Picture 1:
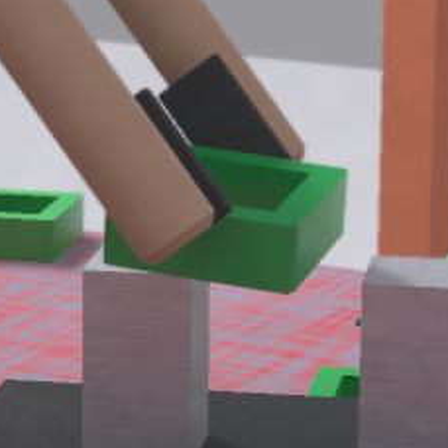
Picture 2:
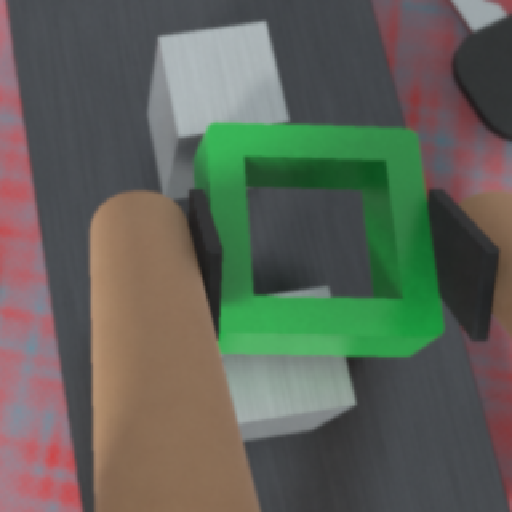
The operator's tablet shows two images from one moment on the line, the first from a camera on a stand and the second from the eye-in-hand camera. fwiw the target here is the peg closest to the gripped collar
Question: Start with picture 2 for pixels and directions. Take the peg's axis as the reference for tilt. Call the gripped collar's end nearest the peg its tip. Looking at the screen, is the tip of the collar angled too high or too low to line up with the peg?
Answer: Too low
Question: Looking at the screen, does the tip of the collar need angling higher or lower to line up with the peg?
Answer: Higher
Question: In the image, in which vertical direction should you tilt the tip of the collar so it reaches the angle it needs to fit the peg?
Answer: Up
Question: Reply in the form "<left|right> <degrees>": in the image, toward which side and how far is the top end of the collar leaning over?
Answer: right 5
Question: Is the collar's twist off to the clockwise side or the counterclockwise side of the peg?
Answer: clockwise
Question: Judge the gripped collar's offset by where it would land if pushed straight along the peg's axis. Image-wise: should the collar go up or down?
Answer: Down
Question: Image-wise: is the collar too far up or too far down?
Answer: Too far up
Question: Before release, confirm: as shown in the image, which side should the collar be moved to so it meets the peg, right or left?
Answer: Left
